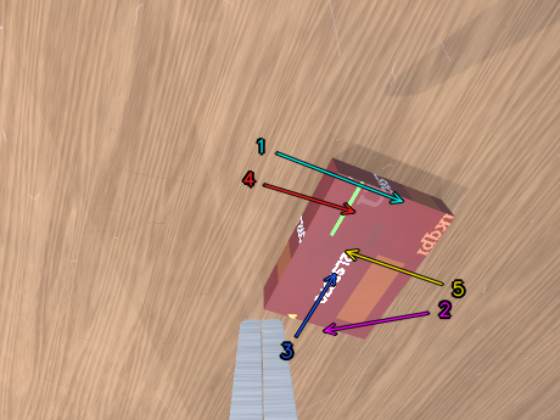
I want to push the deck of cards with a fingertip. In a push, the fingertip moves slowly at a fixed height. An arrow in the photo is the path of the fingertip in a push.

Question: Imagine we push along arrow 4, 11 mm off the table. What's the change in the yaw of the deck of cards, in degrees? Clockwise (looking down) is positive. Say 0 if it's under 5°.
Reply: 21
